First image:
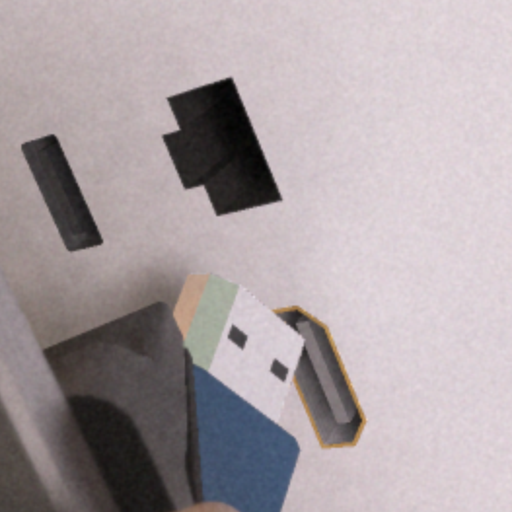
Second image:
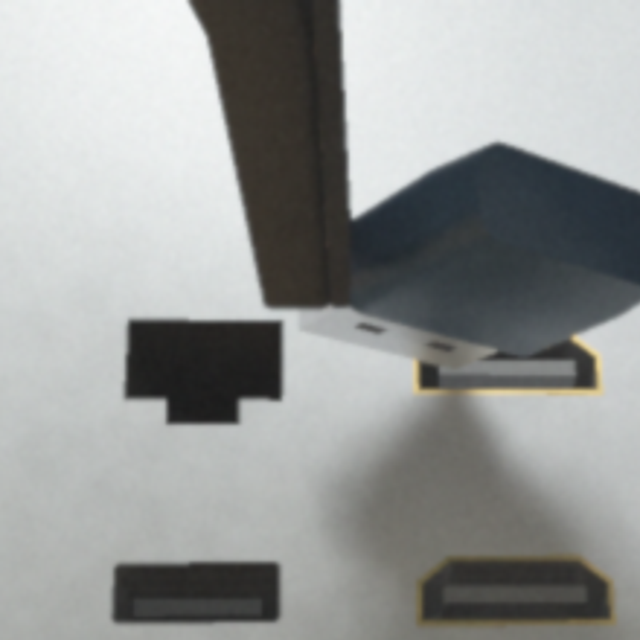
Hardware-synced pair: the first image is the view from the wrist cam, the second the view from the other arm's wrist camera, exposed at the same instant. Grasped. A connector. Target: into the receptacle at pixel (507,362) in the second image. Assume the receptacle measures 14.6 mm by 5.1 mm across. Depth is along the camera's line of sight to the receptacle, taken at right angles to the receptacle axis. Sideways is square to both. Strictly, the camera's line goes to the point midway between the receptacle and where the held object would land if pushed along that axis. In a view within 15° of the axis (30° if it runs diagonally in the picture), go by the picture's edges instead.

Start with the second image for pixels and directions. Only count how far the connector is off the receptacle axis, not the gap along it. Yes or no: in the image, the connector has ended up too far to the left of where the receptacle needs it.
Yes
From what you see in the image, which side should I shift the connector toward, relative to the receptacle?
The right
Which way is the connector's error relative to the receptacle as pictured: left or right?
Left
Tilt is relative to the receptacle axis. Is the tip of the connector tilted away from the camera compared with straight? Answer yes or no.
yes
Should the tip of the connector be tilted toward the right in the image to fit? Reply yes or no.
yes
